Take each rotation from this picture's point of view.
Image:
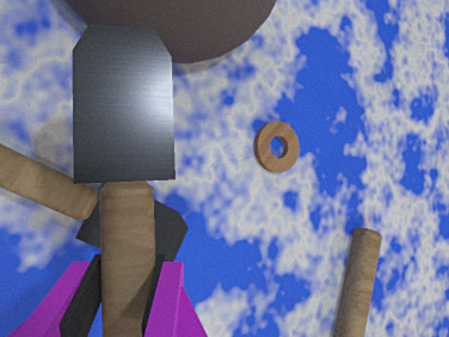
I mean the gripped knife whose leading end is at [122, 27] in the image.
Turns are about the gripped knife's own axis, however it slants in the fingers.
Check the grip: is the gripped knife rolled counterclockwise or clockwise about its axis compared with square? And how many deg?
19 deg clockwise
